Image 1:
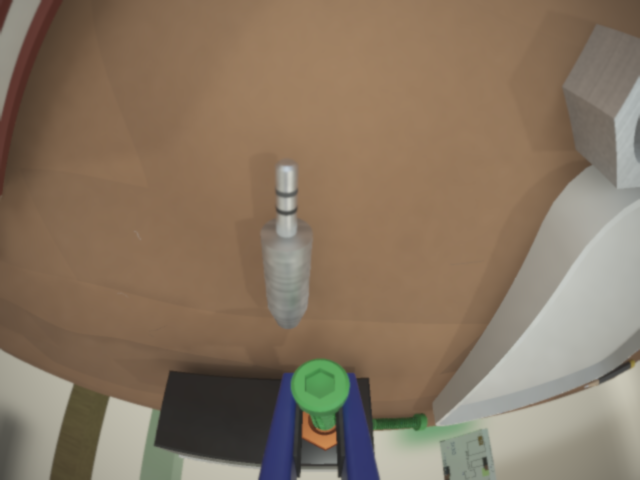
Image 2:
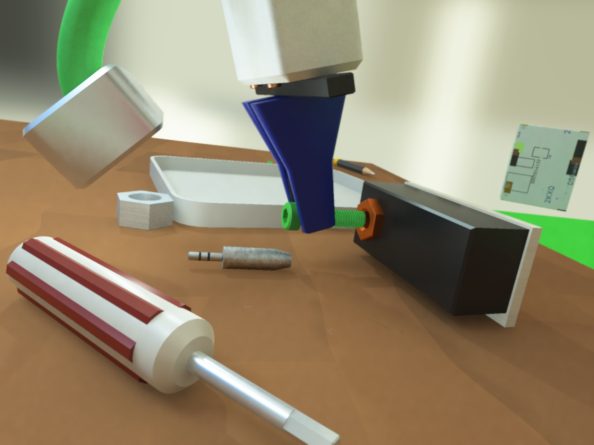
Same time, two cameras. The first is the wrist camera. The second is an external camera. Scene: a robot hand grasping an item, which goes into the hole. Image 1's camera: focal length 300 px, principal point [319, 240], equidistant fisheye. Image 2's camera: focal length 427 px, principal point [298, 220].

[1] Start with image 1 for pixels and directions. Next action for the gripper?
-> It's lined up and straight, so slide it straight in.
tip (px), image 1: [324, 419]
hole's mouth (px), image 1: [324, 419]
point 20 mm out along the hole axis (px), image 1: [322, 404]
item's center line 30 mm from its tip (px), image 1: [321, 393]
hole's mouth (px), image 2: [364, 219]
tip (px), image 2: [361, 219]
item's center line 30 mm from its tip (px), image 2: [301, 216]
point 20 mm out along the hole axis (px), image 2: [324, 218]
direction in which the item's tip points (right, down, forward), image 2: [0.94, 0.04, 0.35]
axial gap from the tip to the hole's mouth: 1 mm
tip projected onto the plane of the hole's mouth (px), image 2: [364, 219]
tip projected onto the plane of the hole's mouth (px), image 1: [324, 420]
